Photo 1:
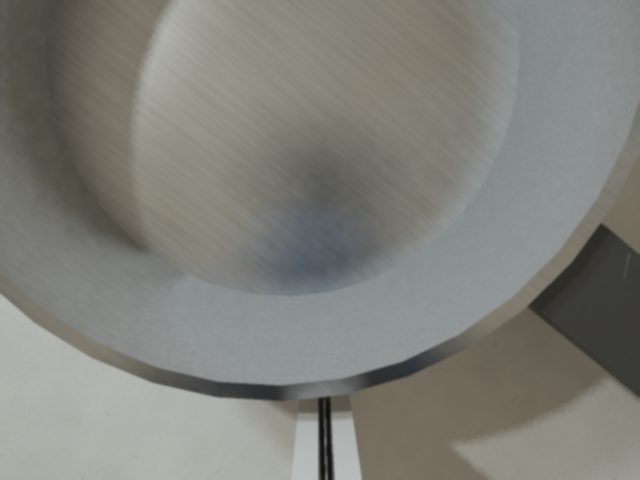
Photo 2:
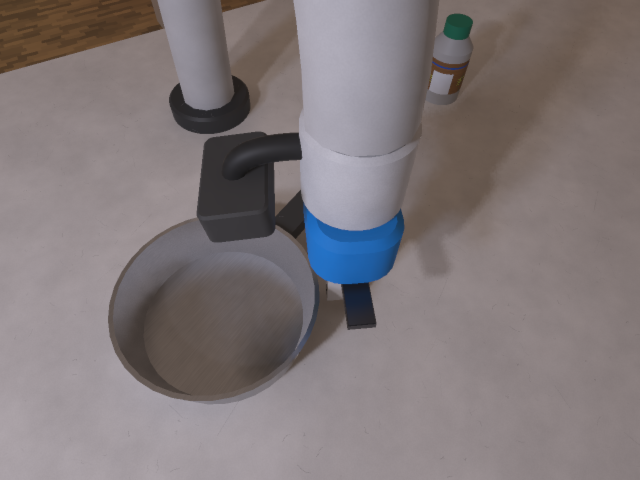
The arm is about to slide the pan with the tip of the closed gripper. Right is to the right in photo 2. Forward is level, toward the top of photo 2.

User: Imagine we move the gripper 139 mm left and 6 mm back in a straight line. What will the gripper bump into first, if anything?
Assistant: The pan
